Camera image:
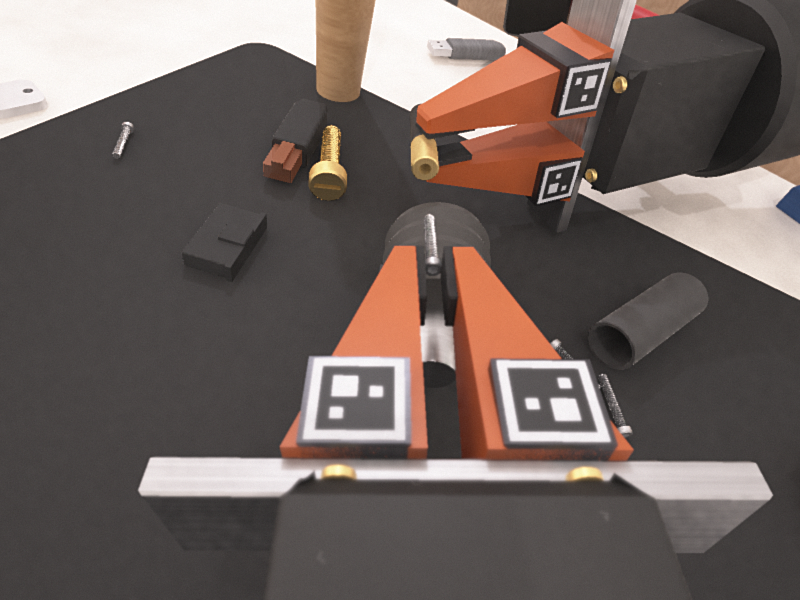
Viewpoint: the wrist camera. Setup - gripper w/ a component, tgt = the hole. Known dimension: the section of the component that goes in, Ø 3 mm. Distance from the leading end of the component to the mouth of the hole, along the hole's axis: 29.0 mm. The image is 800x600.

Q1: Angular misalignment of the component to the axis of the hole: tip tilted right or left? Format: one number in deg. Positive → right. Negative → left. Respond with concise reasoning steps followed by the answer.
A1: Tip at (429,218)
20 mm back along its center line: (432,266)
If it were straight, that would be at (432,267)
The difference has a component of 0.1 px right
At about 4.07 px/mm, that's 0.1 / 4.07 = 0.0 mm
Its back end leans asin(0.0 / 20) = 0° that way
Answer: 0
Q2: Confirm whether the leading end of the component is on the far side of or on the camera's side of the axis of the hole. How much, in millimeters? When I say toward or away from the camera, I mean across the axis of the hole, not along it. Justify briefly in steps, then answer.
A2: Tip at (429,218), hole at (425,169)
Gap along the axis ≈ 29.0 mm
Pushed straight in, it lands at (425,163)
Its miss has a component of 5.7 px towards the camera
Scale that way ≈ 2.82 px/mm
Offset = 5.7 / 2.82 = 2.0 mm
Answer: 2.0 mm to the camera's side
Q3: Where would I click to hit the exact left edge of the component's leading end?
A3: (423,219)
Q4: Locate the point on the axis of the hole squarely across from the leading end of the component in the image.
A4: (429,224)
